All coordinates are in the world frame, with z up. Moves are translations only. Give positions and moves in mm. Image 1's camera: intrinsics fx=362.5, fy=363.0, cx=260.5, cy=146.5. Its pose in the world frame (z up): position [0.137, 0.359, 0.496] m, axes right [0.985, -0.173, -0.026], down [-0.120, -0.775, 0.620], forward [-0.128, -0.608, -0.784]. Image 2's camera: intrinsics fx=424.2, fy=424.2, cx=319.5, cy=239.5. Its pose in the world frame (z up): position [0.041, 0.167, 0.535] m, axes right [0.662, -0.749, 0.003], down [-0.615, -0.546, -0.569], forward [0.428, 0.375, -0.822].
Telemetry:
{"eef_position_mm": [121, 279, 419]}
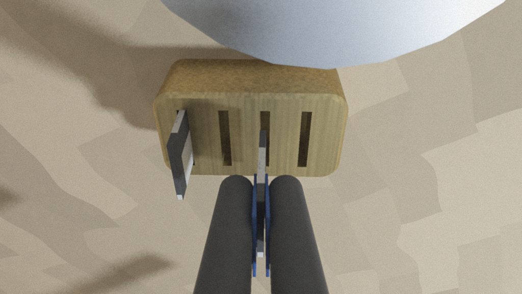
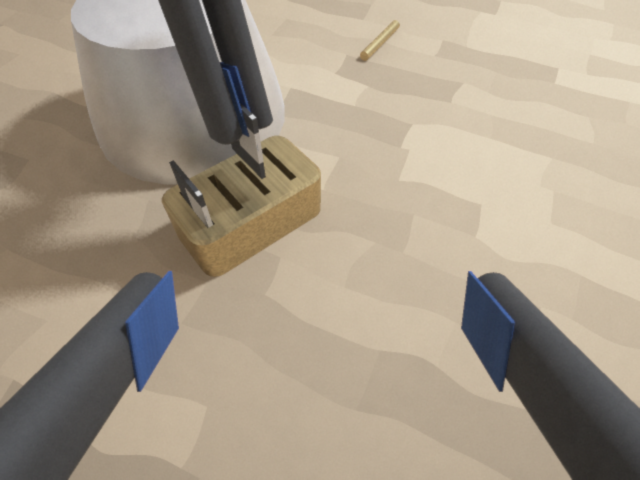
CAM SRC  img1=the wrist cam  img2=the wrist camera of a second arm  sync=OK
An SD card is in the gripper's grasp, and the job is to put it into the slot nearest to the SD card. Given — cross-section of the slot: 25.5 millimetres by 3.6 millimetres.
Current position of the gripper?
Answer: [121, 279, 419]
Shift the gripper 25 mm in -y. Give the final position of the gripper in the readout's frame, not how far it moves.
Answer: [121, 254, 419]
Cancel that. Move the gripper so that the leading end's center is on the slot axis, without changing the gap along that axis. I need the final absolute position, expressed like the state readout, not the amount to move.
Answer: [122, 279, 419]
